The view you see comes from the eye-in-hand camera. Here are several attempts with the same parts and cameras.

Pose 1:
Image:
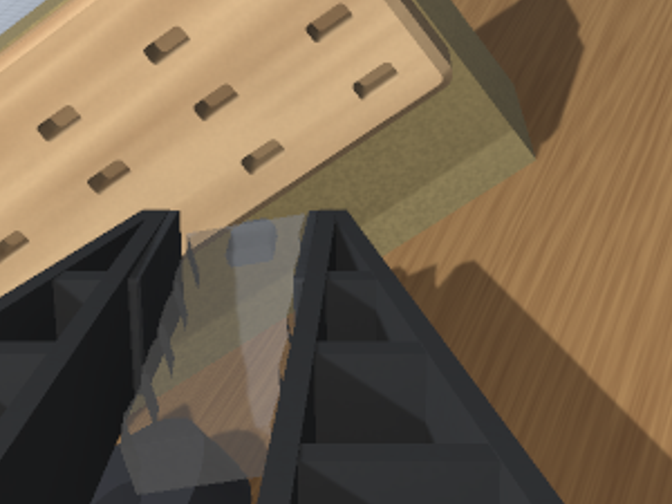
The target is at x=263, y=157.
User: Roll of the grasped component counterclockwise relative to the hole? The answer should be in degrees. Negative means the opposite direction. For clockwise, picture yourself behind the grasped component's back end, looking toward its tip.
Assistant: -25.4

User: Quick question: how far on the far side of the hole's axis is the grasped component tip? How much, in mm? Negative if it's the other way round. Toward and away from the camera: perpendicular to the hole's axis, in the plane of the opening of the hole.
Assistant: 5

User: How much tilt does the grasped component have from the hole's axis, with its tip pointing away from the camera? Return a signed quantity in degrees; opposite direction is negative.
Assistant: 0.1

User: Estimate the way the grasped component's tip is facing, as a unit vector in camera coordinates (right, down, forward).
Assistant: [0.00, -0.37, 0.93]

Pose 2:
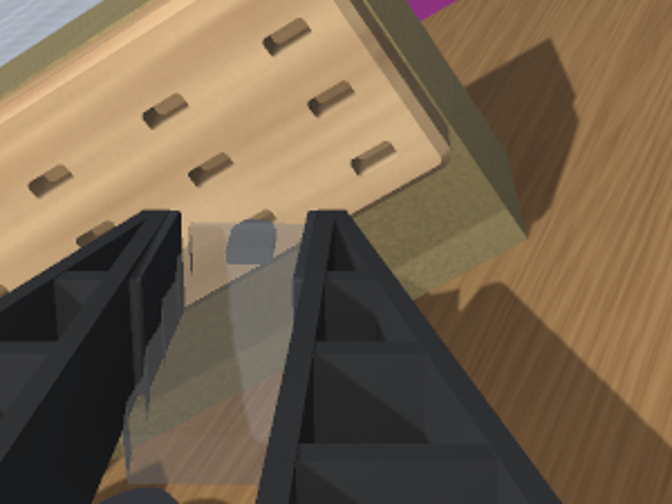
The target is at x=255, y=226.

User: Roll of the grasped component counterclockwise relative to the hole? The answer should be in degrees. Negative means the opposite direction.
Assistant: -33.2

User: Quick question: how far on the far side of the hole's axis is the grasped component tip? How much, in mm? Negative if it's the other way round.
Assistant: -4

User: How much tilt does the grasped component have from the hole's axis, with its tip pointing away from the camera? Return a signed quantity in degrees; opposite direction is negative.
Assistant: 0.0

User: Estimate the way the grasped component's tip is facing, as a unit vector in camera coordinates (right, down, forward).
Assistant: [0.00, -0.37, 0.93]
